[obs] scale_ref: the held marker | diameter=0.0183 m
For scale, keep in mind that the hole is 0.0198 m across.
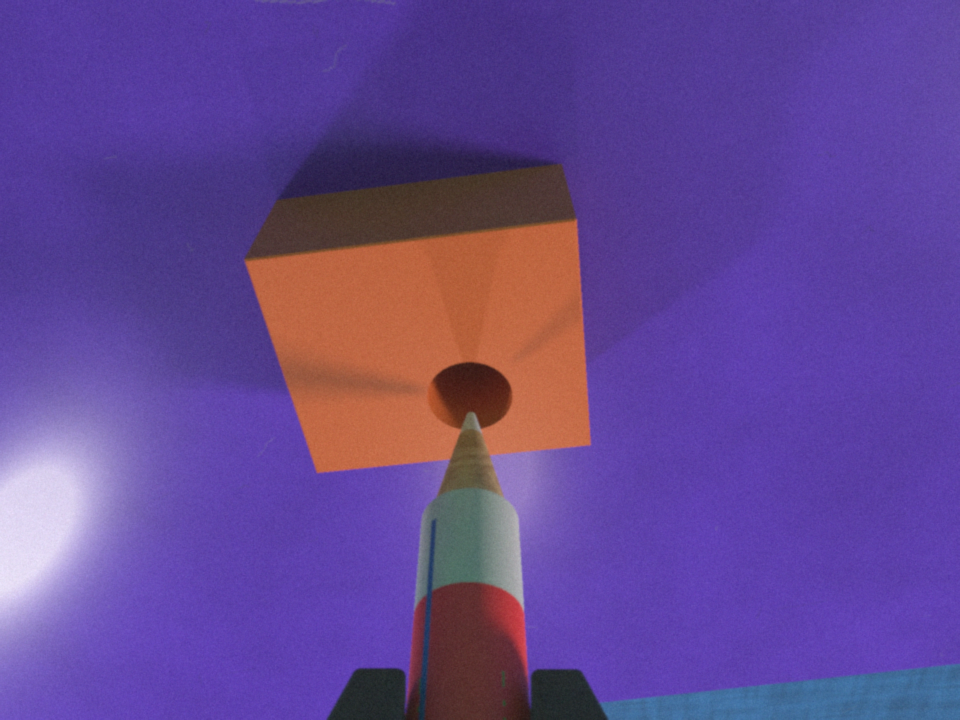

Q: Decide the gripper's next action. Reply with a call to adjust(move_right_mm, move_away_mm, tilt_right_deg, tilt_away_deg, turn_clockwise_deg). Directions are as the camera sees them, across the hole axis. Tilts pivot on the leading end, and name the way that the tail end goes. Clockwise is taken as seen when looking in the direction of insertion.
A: adjust(-0.3, 0.3, 0, 0, 0)
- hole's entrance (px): (469, 397)
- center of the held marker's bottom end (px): (471, 415)
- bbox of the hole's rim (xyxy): [427, 362, 512, 430]
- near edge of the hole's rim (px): (470, 362)
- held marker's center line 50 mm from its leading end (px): (469, 600)
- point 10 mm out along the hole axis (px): (469, 424)
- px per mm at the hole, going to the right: 4.3
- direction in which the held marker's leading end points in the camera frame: [0.00, -0.57, 0.82]

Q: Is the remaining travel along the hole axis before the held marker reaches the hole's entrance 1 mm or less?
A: no
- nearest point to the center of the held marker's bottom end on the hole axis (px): (469, 416)
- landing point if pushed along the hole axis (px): (471, 396)
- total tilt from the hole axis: 0°
